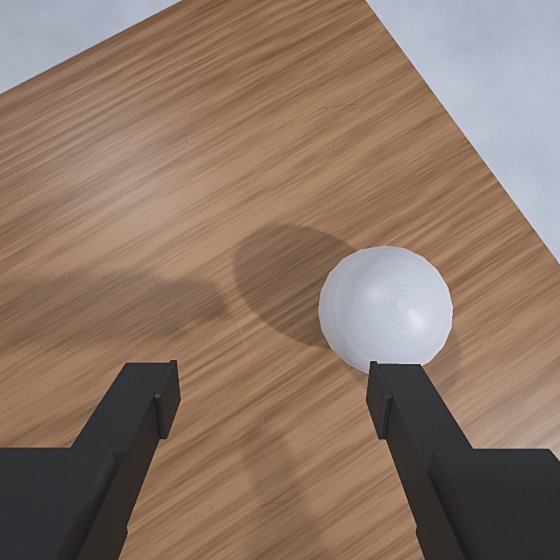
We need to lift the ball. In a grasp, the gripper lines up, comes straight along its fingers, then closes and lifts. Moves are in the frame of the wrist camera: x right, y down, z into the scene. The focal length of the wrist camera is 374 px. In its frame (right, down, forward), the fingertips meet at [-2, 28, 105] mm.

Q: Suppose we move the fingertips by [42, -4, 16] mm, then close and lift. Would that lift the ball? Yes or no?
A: No
